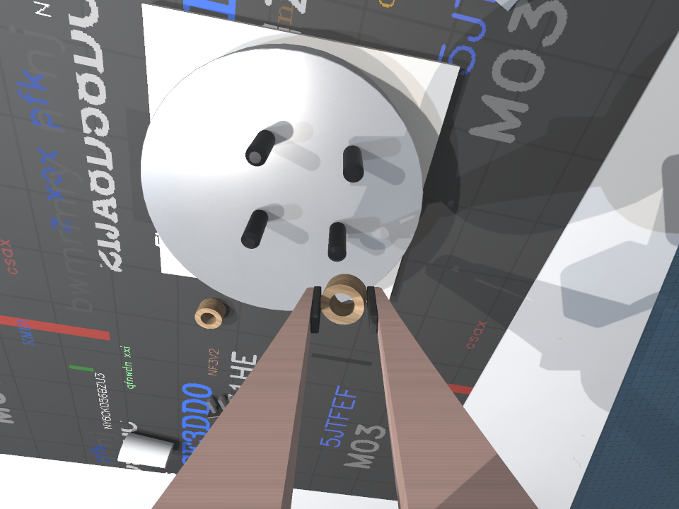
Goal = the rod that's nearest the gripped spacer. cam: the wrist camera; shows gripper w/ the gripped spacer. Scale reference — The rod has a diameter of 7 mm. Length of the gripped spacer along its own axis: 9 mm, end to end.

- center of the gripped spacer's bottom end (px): (346, 292)
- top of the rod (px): (337, 256)
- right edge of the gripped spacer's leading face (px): (367, 294)
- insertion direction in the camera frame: [0.01, -0.52, 0.85]
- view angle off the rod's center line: 32.1°
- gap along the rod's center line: 1.42 cm
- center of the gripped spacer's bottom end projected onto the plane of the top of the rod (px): (346, 270)
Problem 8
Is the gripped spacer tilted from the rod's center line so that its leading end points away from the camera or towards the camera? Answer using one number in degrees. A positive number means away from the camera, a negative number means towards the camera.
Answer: 10.7
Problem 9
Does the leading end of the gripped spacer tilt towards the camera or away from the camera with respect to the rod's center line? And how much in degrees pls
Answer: away, 10.7°
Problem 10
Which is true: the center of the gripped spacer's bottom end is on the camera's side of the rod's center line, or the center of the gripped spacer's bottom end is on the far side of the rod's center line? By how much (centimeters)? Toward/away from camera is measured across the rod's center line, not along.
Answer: far side, 0.62 cm
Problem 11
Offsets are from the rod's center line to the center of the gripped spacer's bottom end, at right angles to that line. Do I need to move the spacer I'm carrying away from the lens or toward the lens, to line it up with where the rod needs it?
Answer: I need to move it toward the lens.
